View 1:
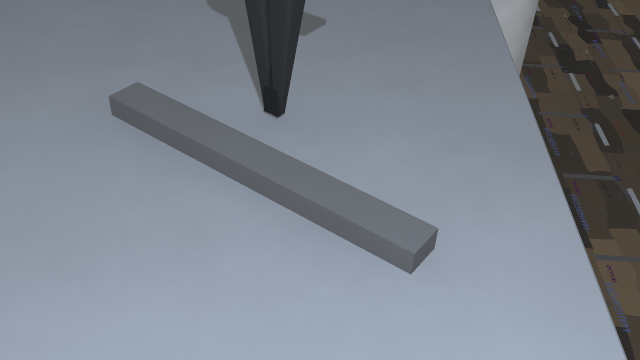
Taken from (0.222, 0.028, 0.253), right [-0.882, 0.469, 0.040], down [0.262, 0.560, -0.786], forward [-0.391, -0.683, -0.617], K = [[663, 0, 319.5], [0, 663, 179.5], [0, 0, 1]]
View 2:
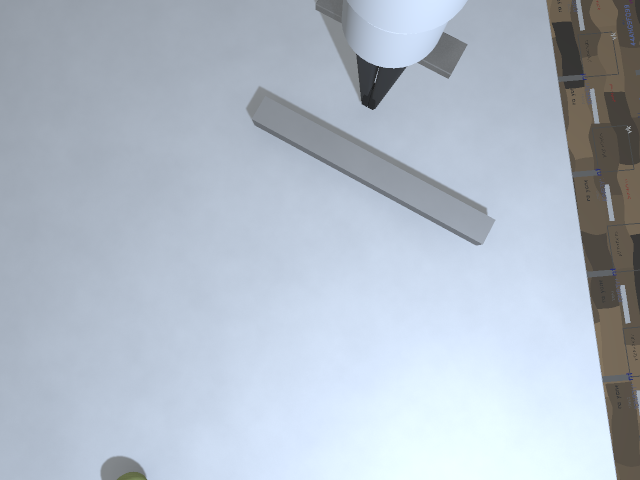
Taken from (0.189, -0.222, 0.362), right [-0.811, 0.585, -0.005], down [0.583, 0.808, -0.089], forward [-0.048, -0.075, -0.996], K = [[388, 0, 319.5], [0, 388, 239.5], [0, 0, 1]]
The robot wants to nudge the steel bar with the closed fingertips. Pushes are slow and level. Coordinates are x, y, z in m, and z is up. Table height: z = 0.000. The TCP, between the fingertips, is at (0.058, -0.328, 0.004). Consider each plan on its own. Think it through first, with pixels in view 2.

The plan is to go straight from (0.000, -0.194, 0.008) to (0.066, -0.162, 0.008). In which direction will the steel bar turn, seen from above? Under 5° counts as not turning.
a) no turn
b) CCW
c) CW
Center of mass: (371, 170)
Path: (505, 179) to (469, 249)
Looking along the push, its line passes 0.113 m left of the center of mass.
Pushing on the left turns it clockwise.
Answer: c

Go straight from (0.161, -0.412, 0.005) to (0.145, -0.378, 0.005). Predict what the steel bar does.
Center of mass: (371, 170)
Path: (230, 96) to (263, 114)
The line of the push goes through the center of mass.
That leaves almost no lever to turn it.
Answer: It slides along with almost no turn.

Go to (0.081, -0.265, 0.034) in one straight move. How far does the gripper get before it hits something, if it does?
Path of the gripper's tip: (369, 104) to (394, 160)
Height above the table: 0.004 m to 0.034 m
Nothing is in the way.
Answer: All the way
